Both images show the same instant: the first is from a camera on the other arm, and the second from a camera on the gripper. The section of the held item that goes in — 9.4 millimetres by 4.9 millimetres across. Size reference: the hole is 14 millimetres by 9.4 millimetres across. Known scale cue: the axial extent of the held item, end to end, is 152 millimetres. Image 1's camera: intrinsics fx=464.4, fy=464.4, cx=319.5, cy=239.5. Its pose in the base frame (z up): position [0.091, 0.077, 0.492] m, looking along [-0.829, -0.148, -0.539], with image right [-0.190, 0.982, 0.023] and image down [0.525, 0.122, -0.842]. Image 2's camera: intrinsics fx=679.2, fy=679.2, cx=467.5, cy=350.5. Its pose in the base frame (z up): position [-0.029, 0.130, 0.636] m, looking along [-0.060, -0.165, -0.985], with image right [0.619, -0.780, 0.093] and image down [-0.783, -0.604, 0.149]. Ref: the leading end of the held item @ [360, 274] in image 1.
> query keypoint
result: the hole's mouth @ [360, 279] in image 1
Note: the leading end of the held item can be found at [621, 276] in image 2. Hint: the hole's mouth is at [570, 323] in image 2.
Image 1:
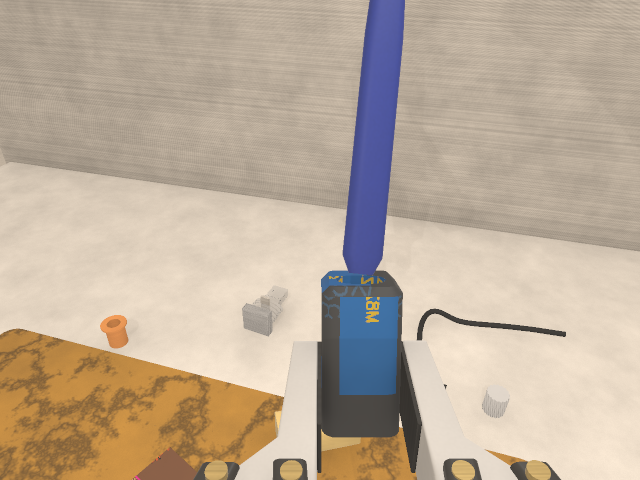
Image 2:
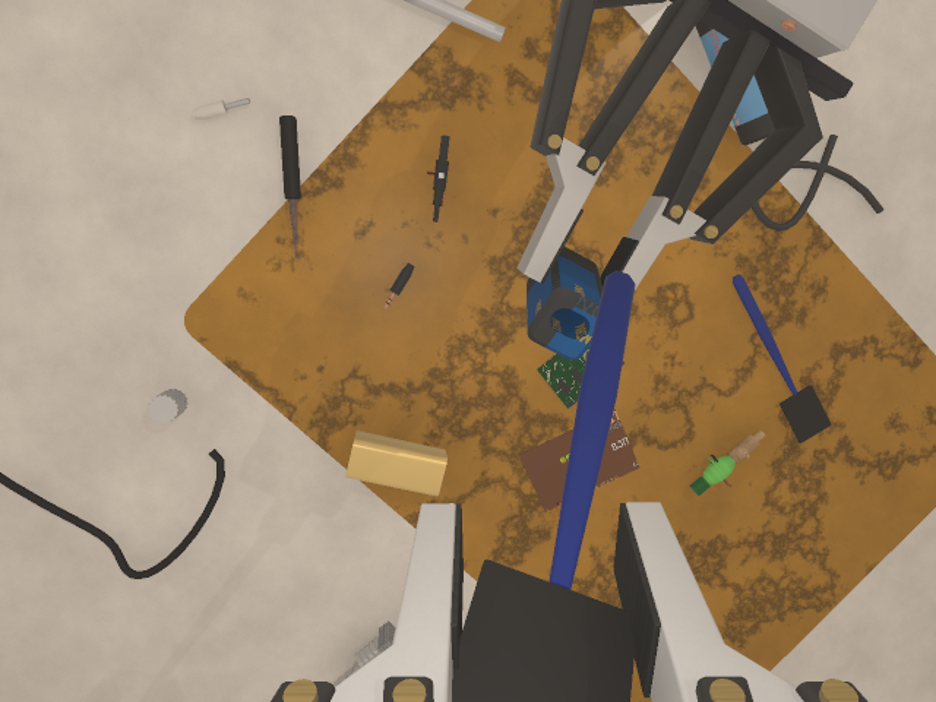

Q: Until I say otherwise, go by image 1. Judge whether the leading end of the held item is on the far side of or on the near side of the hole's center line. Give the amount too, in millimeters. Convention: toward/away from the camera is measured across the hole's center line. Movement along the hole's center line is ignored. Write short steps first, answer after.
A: Image 1: leading end at [360, 274], hole at [360, 279]
Image 2: leading end at [621, 276], hole at [570, 323]
Let g be the gap along the axis, d the offset away from image 1's camera, and s the offset to the right in image 1
s ≈ -0.1 mm
In image 1 it looks 1.2 mm out along the axis: 0.97 g + 0.25 d = 1.2
In image 2 it looks 17.5 mm across the axis (right is positive): -0.69 d - 0.72 s = 17.5
Solving: g = 7.7 mm, d = -25.3 mm
Answer: Near side, 25.3 mm

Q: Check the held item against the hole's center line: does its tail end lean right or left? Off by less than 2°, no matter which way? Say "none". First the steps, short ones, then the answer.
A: Leading end at [360, 274]
50 mm back along its center line: [381, 61]
If it were straight, that would be at [363, 41]
The difference has a component of 19.1 px right
At about 4.54 px/mm, that's 19.1 / 4.54 = 4.2 mm
Its tail end leans asin(4.2 / 50) = 5° that way, so its leading end points left
Answer: Right

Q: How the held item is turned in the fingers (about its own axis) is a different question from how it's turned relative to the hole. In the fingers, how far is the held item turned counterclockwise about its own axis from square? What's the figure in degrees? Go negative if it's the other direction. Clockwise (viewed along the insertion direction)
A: -13

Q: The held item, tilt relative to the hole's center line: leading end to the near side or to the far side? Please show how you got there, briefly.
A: If it were straight, the held item would be seen about 76° from end-on
It's seen about 90° from end-on
Its tail end leans 90 - 76 = 14° to the far side, so its leading end points to the near side
Answer: Near side

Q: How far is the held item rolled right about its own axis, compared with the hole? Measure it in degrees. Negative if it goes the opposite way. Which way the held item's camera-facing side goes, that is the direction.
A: +15

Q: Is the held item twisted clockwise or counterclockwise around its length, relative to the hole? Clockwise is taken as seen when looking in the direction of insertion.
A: Counterclockwise

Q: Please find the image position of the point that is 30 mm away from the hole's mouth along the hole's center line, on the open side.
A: [362, 172]

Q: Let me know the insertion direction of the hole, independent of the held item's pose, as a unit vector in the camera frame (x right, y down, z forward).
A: [0.00, 0.99, 0.17]

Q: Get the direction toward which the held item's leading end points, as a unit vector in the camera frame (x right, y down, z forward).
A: [-0.10, 0.99, -0.07]

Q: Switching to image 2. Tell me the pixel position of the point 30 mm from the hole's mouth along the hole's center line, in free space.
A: [575, 369]

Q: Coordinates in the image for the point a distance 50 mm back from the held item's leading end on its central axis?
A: [601, 378]

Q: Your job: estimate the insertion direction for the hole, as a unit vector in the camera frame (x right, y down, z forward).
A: [0.07, -0.49, 0.87]

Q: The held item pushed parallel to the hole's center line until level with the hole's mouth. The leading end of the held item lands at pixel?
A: [618, 266]

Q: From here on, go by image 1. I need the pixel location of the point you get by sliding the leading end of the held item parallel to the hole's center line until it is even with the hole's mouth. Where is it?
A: [360, 307]

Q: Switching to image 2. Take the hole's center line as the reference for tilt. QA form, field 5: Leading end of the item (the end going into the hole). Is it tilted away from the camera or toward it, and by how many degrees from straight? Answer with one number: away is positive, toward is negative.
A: -6°

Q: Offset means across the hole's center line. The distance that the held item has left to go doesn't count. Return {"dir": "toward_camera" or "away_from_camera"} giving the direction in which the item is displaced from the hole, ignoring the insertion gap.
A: {"dir": "toward_camera"}
